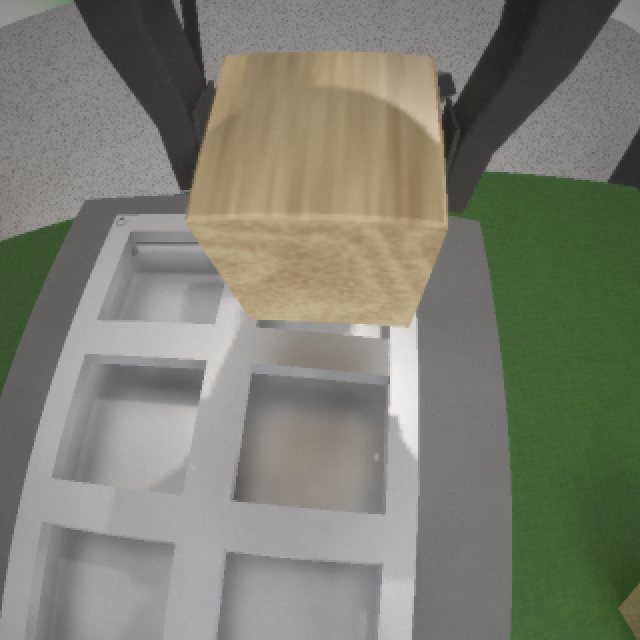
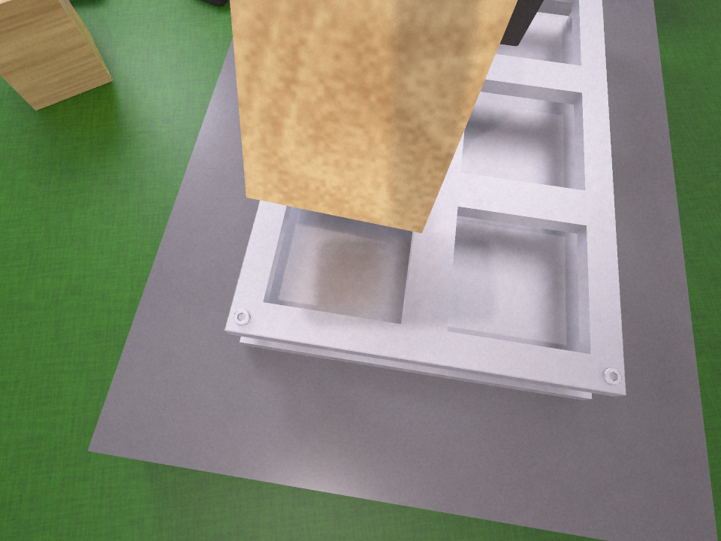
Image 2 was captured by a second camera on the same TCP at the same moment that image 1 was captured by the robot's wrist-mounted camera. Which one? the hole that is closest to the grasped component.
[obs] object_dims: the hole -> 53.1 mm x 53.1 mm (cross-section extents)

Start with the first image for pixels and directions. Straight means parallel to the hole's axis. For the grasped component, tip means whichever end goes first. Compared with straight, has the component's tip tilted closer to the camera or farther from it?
Farther from the camera.
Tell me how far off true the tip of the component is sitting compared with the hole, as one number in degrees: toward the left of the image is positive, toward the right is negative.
-5°
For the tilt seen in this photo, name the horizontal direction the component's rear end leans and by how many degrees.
Left, 5°
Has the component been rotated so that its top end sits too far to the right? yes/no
no
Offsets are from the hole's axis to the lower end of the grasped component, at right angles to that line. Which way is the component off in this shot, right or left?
It's off to the right.
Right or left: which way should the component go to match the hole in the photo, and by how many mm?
Left, 1.4 mm
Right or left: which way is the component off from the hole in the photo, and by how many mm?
Right, 1.4 mm
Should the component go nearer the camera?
No
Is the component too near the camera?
Yes
